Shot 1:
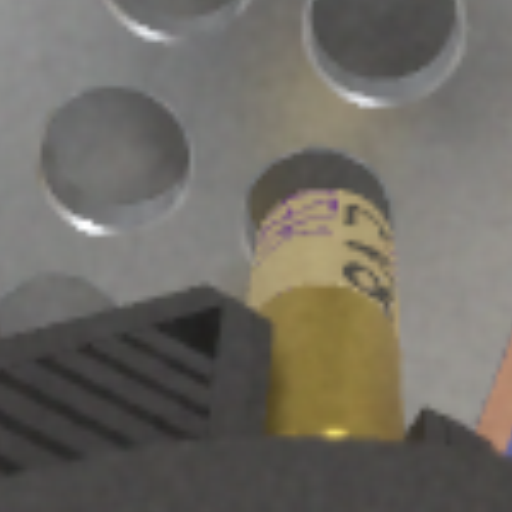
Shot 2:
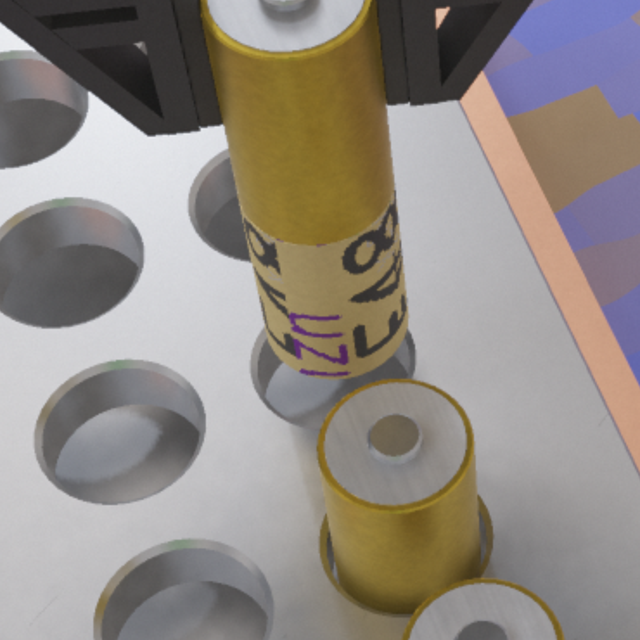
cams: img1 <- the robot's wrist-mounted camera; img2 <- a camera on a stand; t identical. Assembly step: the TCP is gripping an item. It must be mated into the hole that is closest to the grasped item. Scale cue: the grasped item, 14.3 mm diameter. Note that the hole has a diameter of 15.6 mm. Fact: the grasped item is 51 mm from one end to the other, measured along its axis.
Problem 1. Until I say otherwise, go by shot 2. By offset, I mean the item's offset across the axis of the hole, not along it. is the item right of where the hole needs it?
yes
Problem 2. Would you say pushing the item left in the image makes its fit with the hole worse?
No
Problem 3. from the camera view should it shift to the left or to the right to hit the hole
to the left
